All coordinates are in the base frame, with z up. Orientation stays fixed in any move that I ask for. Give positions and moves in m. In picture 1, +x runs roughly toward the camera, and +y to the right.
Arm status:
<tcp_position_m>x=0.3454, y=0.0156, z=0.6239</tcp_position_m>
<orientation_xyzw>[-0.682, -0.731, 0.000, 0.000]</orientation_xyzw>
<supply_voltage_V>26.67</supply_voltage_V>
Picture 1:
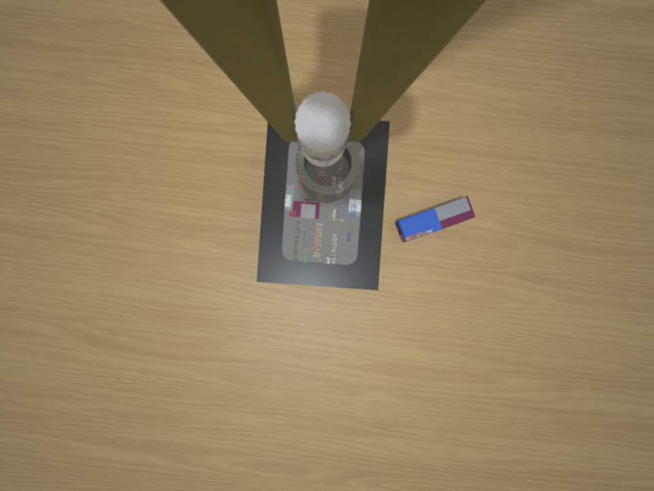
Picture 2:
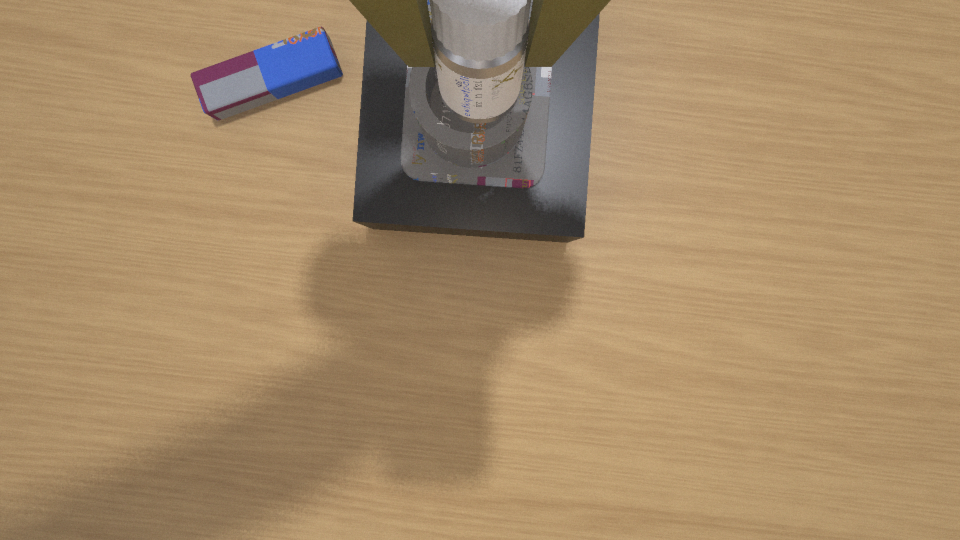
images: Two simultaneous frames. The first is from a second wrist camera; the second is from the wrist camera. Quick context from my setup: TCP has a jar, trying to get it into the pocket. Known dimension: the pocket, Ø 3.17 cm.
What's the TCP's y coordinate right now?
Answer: 0.0156 m

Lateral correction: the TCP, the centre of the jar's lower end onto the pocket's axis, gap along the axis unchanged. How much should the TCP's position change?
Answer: x=0.0055, y=0.0036, z=0.0000
